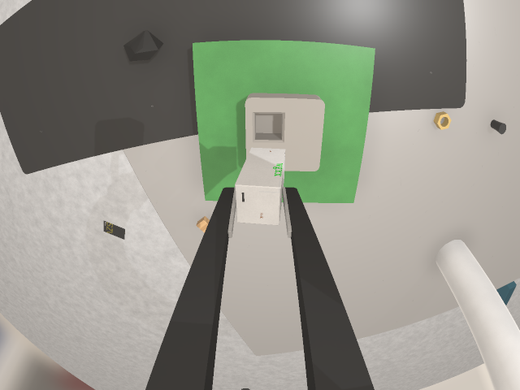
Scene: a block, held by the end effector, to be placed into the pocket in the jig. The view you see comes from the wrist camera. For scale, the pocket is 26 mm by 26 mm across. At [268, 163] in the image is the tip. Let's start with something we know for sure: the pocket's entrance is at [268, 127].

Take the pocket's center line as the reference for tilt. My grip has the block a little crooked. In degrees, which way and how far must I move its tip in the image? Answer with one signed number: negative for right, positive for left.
5°
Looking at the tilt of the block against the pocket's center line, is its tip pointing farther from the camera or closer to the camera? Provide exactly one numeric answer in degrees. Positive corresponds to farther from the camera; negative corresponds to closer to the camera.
1
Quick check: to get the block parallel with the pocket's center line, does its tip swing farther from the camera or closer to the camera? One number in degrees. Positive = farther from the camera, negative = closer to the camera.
-1
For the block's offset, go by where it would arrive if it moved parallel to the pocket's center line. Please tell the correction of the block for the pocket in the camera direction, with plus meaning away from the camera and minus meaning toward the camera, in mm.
-4 mm
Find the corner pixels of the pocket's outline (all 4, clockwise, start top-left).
[254, 114], [282, 114], [282, 140], [254, 140]
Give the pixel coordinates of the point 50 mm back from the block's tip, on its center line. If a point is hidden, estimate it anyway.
[259, 200]
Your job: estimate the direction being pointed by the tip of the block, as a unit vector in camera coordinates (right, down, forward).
[0.12, -0.47, 0.87]
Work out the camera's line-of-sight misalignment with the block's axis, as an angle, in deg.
24°
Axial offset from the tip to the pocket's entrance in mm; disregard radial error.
Hard to tell at this size: about 66 to 93 mm. A closer look would help.
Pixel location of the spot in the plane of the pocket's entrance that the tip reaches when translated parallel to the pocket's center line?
[268, 131]
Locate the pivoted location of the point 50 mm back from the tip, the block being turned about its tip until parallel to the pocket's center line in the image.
[267, 202]
